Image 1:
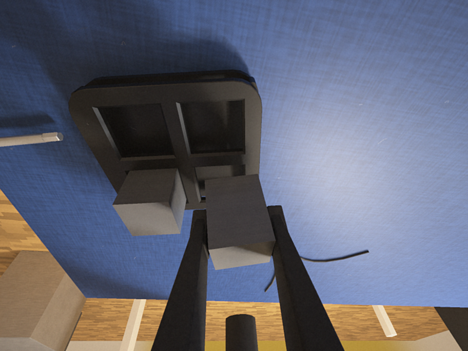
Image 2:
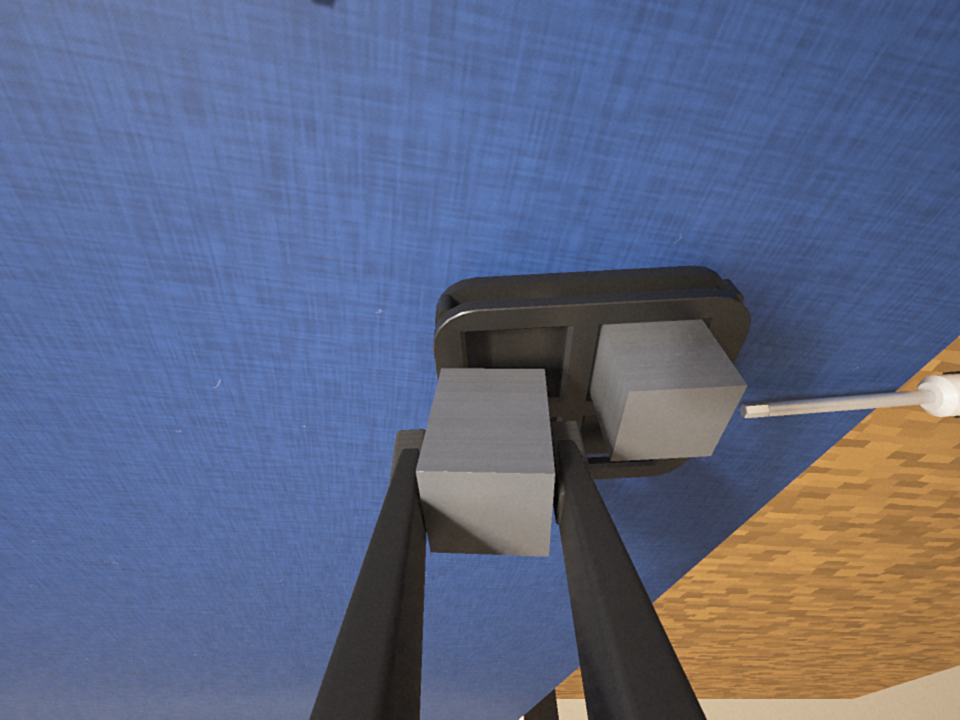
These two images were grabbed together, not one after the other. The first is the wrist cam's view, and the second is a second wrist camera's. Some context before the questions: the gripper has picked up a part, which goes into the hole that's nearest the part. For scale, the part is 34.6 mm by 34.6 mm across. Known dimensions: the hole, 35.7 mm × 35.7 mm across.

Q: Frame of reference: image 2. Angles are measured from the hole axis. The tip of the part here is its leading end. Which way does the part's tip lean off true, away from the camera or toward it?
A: Away

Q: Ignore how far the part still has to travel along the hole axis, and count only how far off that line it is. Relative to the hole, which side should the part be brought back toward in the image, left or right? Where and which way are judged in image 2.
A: Right

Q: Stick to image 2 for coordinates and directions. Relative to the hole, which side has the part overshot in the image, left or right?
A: Left

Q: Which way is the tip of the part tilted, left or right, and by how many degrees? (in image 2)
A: Right, 5 degrees

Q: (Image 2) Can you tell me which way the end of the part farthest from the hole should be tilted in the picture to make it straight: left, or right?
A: Right

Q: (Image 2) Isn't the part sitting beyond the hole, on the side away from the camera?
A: Yes

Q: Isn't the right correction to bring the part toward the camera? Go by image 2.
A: Yes

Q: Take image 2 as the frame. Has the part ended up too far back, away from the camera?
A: Yes
